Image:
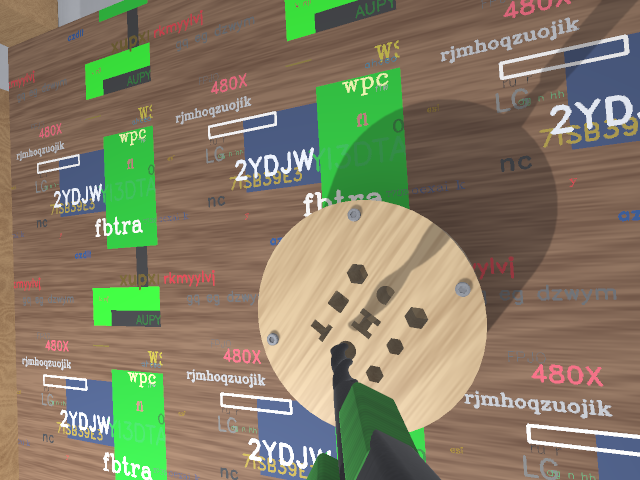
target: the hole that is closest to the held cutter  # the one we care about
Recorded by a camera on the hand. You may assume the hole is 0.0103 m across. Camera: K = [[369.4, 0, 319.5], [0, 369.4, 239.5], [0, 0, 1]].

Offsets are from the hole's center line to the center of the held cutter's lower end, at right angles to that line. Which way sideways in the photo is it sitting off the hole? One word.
left

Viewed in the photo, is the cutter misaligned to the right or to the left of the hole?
Left

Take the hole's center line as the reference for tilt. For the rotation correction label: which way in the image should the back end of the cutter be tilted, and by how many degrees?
Left, 21°

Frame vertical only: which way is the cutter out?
Toward the top

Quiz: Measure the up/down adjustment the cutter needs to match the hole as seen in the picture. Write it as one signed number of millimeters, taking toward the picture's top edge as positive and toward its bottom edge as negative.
-3.4 mm
